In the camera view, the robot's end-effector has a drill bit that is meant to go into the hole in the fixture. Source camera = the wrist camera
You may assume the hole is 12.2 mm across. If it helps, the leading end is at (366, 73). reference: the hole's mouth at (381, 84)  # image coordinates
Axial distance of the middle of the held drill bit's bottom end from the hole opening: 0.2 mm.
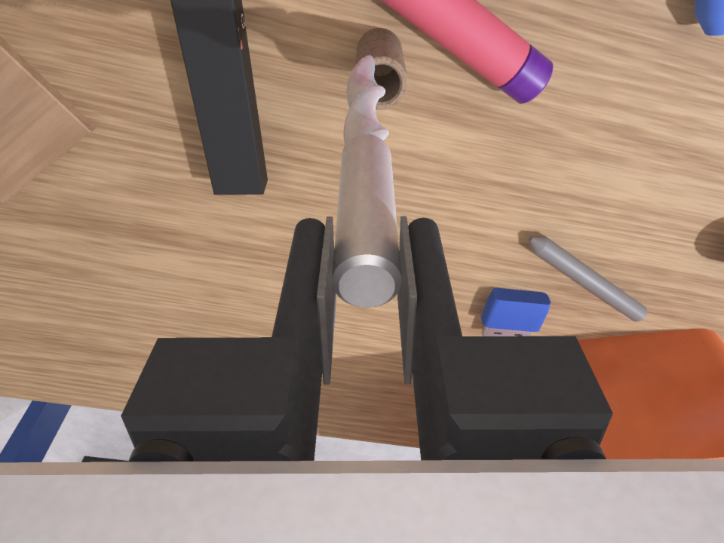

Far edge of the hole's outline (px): (381, 103)
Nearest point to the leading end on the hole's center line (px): (381, 84)
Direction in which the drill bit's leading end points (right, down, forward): [-0.01, -0.64, 0.77]

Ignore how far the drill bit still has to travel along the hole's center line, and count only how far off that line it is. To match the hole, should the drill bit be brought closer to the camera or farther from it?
Farther

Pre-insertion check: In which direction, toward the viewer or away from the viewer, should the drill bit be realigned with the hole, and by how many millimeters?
Away from the viewer, 4 mm
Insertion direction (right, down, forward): [-0.01, -0.64, 0.77]
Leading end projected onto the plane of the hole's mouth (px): (366, 73)

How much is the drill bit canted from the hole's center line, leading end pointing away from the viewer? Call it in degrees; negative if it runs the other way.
0
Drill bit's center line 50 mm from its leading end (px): (366, 141)
